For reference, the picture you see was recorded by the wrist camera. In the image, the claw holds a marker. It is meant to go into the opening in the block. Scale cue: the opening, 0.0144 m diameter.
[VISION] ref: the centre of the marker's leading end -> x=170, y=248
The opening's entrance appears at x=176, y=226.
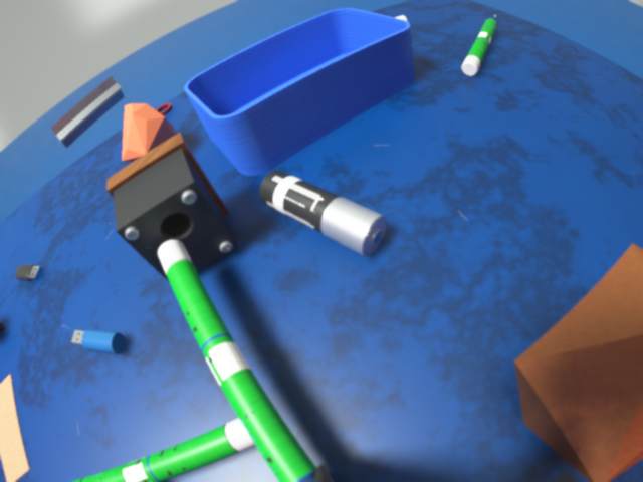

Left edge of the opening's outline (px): x=162, y=230
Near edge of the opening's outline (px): x=173, y=215
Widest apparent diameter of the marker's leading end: 23 px
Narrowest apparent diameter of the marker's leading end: 16 px
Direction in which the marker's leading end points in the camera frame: [-0.56, -0.63, 0.53]
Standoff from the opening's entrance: 3.3 mm
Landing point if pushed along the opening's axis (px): x=169, y=244
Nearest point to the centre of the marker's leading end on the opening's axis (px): x=178, y=231
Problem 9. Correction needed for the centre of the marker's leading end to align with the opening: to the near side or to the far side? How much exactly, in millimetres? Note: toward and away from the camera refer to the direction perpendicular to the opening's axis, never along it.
9.6 mm to the near side
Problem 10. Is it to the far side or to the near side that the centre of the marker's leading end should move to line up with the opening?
Near side
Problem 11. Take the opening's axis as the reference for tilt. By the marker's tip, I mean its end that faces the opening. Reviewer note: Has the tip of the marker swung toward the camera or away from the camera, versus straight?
The tip has swung 2° toward the camera.
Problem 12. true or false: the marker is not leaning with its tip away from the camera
true
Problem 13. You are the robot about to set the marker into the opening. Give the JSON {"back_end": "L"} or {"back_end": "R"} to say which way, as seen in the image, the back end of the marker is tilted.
{"back_end": "R"}
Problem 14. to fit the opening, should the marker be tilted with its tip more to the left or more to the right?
right
